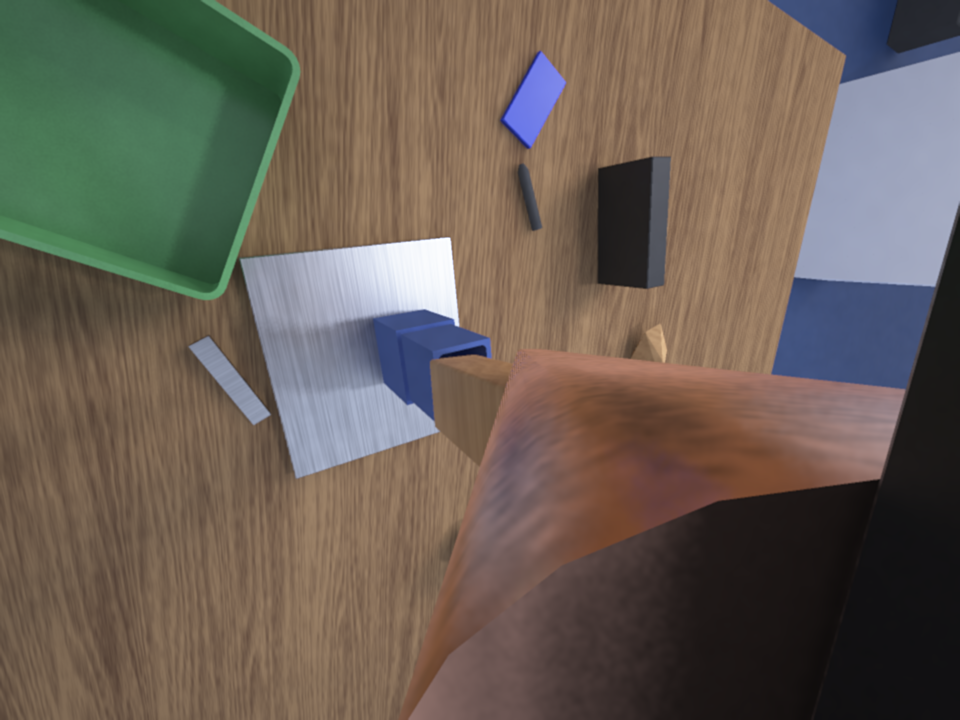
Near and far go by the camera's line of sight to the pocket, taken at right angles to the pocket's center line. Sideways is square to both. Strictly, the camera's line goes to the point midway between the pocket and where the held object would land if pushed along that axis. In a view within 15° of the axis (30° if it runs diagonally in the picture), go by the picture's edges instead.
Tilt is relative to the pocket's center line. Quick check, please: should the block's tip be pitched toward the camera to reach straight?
Yes

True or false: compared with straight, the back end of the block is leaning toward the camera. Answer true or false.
true

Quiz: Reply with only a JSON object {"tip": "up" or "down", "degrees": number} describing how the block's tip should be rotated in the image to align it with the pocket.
{"tip": "up", "degrees": 2}

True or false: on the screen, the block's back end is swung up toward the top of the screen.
True

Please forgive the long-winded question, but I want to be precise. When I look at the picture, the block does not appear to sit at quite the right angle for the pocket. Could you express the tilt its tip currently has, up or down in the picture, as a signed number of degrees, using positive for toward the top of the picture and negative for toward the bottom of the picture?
-2°

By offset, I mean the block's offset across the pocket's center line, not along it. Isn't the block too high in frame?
No

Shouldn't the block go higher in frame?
Yes

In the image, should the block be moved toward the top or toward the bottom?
Top

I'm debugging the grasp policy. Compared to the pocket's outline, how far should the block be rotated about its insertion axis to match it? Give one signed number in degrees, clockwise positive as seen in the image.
-6°

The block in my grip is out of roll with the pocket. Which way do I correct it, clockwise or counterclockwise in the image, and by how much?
Counterclockwise, by 6°.

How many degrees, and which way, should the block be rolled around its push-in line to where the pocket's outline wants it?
6° counterclockwise.

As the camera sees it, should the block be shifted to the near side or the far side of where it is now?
the far side

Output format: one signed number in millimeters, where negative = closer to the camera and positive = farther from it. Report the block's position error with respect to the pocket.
-4.0
